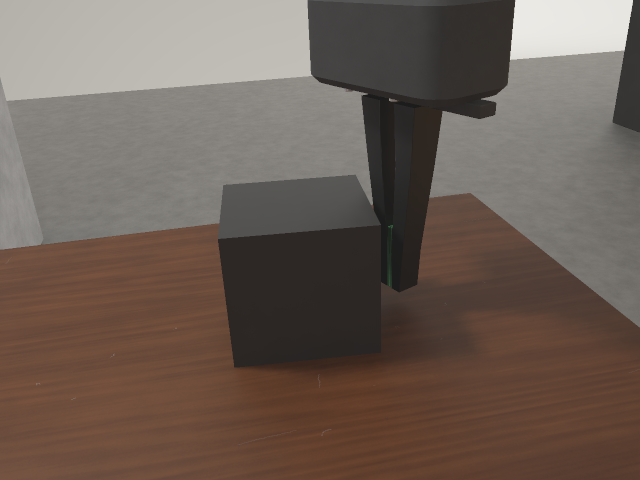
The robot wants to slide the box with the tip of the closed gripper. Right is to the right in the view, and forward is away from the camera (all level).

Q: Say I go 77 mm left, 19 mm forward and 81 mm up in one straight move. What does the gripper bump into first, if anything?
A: The box
